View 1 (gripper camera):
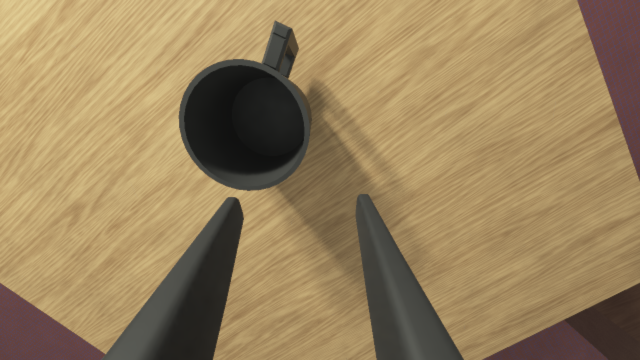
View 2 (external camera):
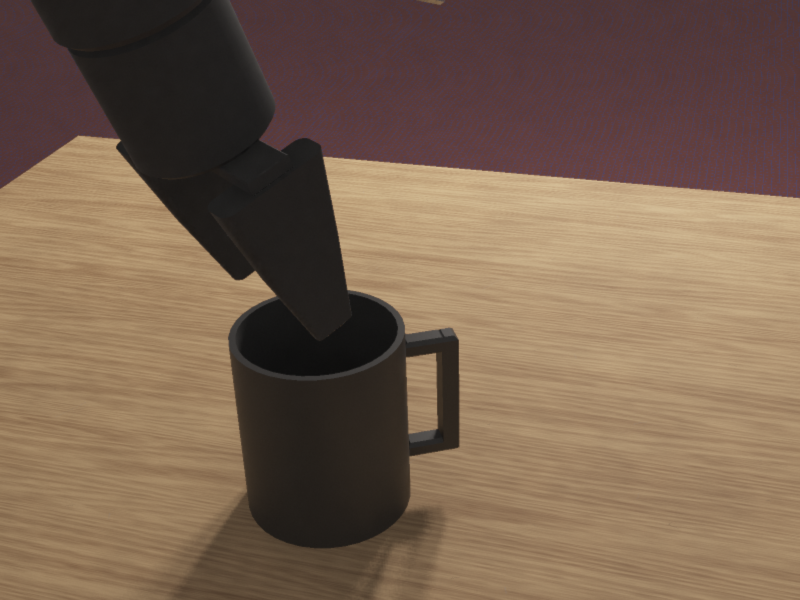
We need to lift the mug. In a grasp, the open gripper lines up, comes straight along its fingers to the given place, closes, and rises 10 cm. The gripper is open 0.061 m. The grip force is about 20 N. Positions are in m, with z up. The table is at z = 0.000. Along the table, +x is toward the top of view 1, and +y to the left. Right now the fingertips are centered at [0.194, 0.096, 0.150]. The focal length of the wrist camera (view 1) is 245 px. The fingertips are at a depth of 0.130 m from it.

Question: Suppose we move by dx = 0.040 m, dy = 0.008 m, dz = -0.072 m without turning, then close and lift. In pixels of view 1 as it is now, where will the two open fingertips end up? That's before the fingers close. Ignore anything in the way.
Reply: [252, 119] and [332, 117]

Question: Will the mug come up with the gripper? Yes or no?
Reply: Yes

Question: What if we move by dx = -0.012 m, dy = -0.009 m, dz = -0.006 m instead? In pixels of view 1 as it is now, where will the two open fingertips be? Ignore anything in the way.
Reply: [263, 223] and [369, 220]

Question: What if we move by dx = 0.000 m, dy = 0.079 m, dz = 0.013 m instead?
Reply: [65, 221] and [194, 218]

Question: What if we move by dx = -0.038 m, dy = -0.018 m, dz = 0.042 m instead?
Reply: [266, 331] and [410, 327]

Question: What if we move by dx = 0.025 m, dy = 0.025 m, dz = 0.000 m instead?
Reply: [184, 161] and [307, 159]
